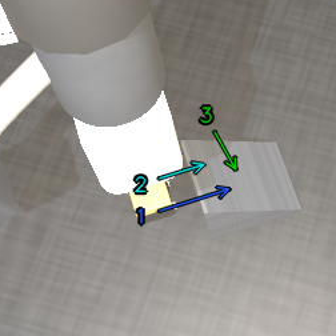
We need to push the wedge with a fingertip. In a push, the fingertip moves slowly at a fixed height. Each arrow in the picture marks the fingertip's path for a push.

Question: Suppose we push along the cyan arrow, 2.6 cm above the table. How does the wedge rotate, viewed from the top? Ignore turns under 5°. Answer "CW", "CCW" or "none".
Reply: CW
